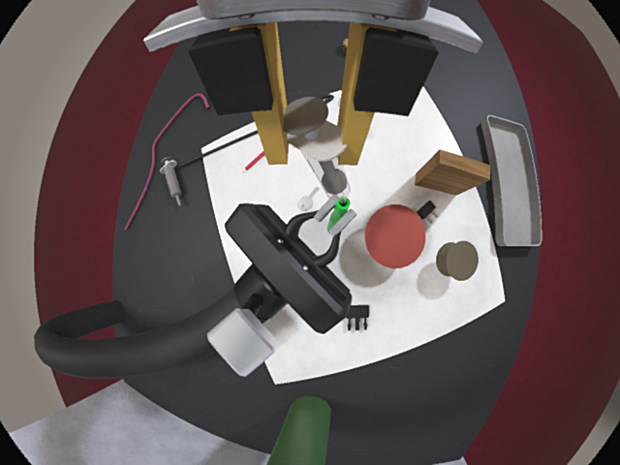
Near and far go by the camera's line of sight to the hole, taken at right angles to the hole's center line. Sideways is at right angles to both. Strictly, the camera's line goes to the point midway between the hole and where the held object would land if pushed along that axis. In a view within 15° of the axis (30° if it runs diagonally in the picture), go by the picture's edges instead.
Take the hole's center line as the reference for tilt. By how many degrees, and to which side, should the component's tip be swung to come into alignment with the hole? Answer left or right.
17 degrees, left
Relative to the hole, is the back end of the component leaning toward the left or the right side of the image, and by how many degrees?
Toward the left side, 17 degrees
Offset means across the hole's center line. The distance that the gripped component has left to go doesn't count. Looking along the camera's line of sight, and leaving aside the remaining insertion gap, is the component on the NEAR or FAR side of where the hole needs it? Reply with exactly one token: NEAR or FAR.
NEAR
